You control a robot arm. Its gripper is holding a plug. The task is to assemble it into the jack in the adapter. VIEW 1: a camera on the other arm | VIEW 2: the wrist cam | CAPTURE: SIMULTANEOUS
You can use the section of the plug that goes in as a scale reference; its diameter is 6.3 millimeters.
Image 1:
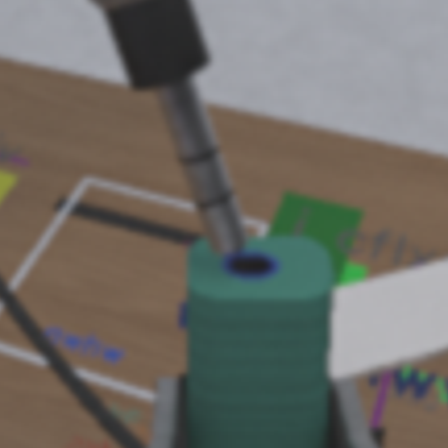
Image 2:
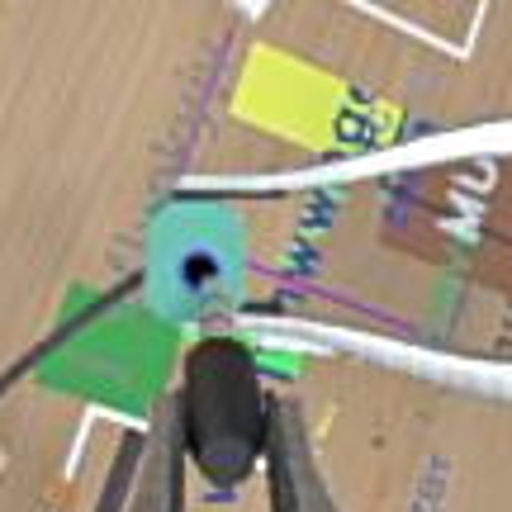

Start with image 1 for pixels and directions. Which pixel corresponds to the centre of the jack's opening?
(250, 265)
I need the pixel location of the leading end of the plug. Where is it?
(231, 248)
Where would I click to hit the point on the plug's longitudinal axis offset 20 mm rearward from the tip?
(191, 133)
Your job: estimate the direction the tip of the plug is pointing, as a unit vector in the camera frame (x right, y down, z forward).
[0.31, 0.90, 0.30]
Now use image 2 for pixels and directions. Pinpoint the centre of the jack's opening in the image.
(199, 270)
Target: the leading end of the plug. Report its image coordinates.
(213, 290)
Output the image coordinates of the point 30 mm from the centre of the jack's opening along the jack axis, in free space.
(206, 291)
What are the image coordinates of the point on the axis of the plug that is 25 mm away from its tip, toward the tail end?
(218, 354)
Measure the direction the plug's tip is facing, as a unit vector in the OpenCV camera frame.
[0.00, -0.25, 0.97]
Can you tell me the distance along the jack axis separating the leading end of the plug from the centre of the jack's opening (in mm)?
4
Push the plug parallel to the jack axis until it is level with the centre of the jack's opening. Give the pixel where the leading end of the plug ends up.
(212, 287)
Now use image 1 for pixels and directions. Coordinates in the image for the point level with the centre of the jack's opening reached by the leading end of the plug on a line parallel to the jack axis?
(231, 273)
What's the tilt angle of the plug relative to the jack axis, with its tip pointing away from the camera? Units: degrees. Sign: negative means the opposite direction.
0
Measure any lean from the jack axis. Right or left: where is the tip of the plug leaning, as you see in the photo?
right
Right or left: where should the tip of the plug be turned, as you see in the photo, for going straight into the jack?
left
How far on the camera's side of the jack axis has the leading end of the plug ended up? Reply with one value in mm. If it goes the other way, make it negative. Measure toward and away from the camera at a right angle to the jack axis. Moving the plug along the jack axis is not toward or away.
3
